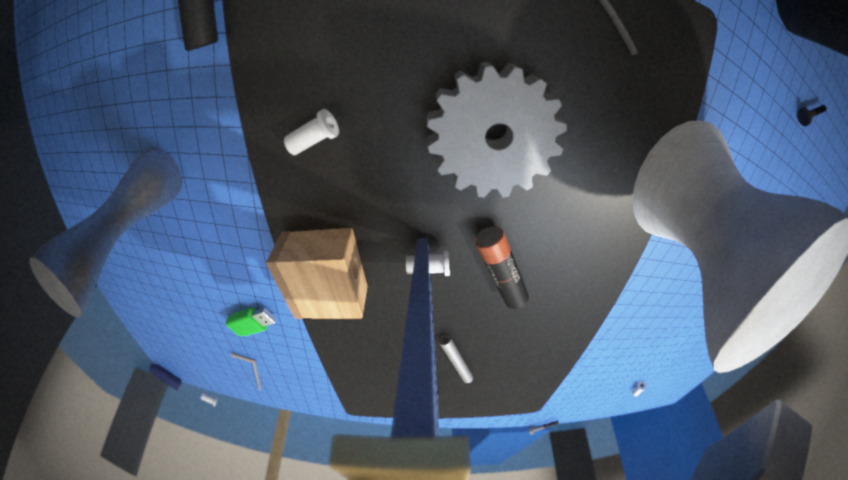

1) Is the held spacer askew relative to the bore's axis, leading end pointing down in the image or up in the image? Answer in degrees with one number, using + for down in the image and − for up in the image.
0
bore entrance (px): (355, 268)
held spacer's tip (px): (407, 264)
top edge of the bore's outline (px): (355, 257)
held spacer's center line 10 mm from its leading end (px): (428, 263)
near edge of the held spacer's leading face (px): (406, 264)
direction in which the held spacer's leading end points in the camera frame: [-1.00, 0.05, 0.04]
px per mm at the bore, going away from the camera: 0.5
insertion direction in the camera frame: [-1.00, 0.05, 0.04]
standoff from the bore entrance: 25.1 mm
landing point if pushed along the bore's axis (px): (355, 267)
